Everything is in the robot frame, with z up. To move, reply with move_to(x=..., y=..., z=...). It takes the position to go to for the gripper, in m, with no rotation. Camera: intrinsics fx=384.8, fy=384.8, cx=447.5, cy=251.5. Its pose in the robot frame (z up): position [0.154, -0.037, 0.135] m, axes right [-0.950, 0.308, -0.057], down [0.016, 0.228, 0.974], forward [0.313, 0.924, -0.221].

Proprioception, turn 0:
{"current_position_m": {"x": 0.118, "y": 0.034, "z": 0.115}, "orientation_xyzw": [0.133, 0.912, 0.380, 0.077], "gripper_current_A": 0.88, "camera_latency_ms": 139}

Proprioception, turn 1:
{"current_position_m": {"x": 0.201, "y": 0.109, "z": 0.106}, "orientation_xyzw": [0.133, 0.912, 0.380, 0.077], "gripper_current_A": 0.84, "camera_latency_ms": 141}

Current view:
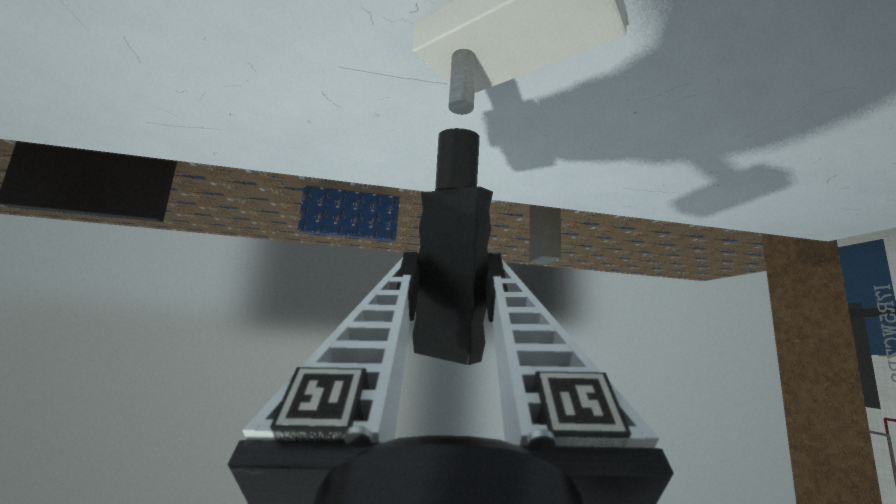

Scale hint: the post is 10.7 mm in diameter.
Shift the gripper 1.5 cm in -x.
move_to(x=0.186, y=0.109, z=0.106)
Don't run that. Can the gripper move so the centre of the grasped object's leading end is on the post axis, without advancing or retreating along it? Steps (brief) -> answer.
Now at {"x": 0.201, "y": 0.109, "z": 0.106}
Move by {"x": 0.001, "y": 0.004, "z": 0.000}
x: 0.201 + 0.001 = 0.202
y: 0.109 + 0.004 = 0.113
z: 0.106 + 0.000 = 0.106
So: move_to(x=0.202, y=0.113, z=0.106)
